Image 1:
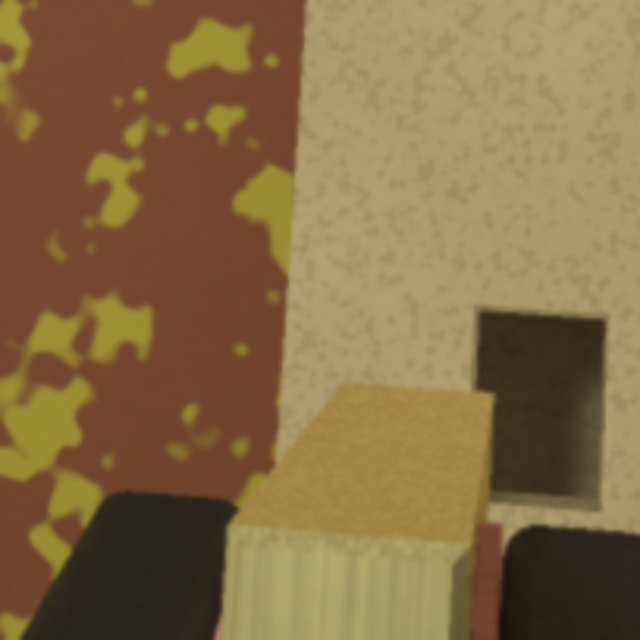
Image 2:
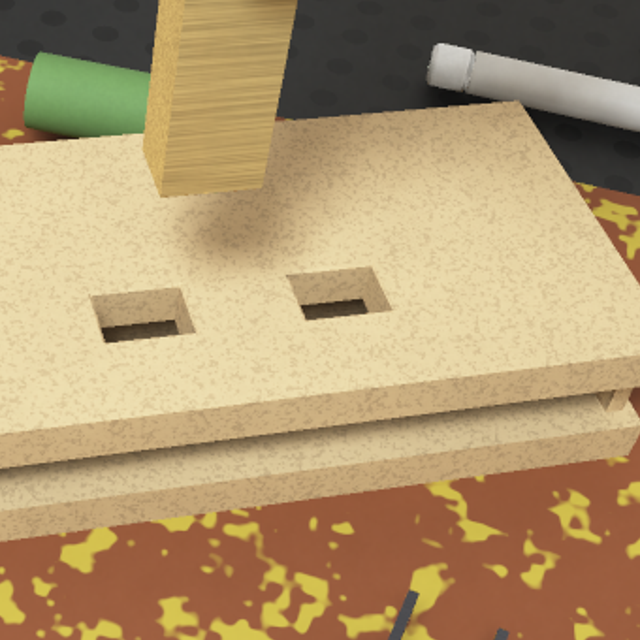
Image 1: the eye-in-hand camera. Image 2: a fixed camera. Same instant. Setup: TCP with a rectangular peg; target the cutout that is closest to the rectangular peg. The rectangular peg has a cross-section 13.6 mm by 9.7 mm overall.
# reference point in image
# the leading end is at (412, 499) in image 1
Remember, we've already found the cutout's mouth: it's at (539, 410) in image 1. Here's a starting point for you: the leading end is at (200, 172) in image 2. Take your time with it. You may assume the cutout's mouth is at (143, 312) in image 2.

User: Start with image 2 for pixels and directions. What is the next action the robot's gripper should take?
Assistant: Move the rectangular peg 5 mm to the left and 7 mm further from the camera. Then slide it straight in.
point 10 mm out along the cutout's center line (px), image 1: (540, 424)
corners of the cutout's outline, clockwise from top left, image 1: (479, 310), (608, 319), (602, 513), (470, 502)
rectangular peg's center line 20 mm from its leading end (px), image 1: (396, 548)
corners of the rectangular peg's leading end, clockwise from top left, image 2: (148, 156), (236, 148), (254, 188), (163, 197)
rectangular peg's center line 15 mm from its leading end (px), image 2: (215, 79)
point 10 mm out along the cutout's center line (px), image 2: (149, 264)
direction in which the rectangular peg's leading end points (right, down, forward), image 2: [-0.06, 0.69, 0.72]
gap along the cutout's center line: 34 mm
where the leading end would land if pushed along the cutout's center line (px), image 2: (174, 349)
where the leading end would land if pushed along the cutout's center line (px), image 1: (432, 439)

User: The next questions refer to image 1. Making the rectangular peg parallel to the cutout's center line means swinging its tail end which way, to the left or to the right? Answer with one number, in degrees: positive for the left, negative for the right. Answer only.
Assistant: 0
